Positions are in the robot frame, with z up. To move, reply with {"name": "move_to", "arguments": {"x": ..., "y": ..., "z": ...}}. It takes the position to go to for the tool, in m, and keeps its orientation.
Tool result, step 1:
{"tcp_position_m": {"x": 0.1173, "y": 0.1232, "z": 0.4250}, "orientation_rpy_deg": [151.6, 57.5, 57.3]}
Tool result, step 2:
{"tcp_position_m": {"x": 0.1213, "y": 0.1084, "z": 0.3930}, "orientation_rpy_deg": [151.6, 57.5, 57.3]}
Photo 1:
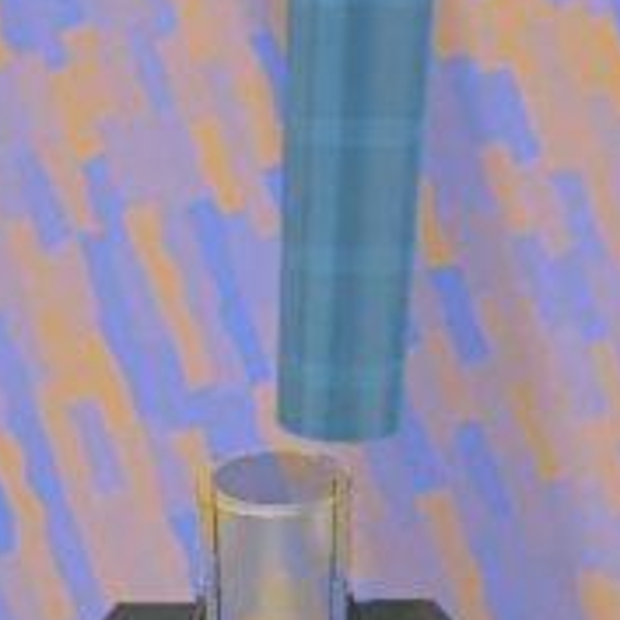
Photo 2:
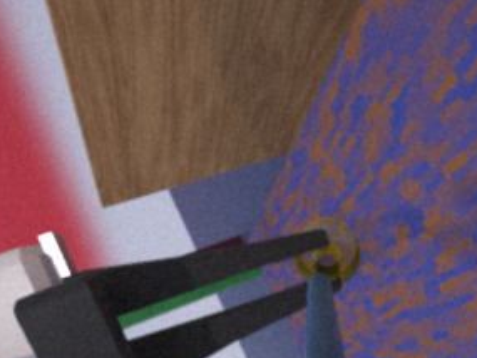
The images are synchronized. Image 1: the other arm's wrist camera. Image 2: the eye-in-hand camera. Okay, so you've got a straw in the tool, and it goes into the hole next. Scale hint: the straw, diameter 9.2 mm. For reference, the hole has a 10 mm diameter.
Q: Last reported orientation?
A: [151.6, 57.5, 57.3]
